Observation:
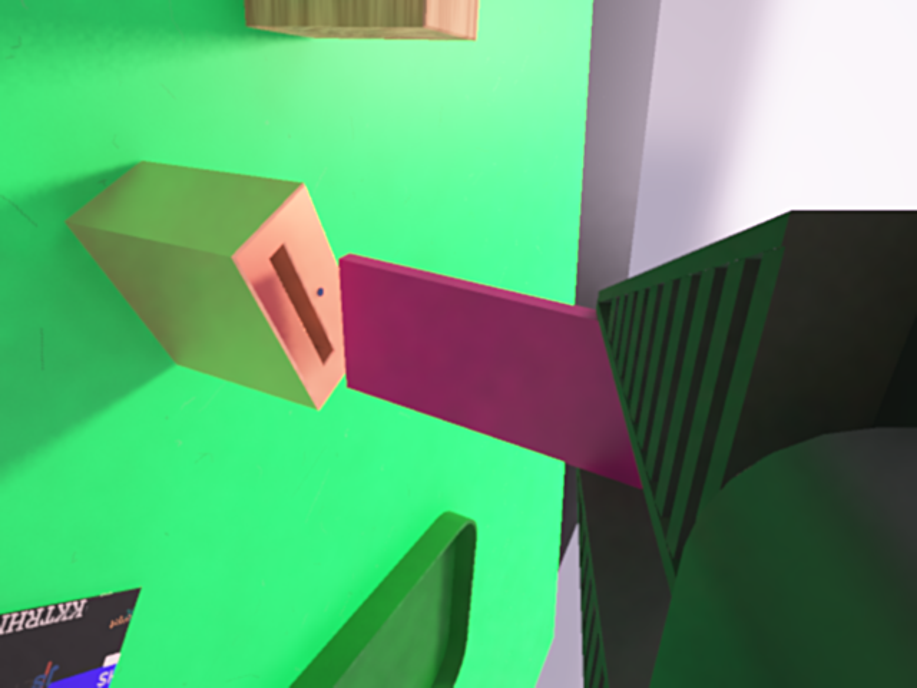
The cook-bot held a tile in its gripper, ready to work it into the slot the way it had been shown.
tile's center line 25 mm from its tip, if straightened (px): [448, 347]
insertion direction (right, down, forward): [-0.89, -0.22, 0.40]
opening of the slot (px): [305, 309]
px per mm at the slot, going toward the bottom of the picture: 4.6
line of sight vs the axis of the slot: 52 deg

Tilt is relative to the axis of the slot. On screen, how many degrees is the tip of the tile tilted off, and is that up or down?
2°, up

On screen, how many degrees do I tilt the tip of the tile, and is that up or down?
2°, down
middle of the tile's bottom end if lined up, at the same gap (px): [332, 315]

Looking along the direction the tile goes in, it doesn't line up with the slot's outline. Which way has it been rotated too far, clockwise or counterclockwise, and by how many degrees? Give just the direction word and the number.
clockwise 22

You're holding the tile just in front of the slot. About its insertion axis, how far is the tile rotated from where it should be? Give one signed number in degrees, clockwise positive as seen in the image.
+22°
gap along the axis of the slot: 0.72 cm

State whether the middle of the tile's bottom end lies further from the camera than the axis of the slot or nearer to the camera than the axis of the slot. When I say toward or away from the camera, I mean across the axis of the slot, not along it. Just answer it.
further

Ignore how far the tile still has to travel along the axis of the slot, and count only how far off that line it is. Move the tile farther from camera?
No
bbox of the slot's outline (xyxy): [270, 243, 335, 365]
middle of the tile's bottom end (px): [347, 323]
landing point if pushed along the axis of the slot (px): [320, 316]
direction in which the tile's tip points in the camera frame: [-0.88, -0.25, 0.40]
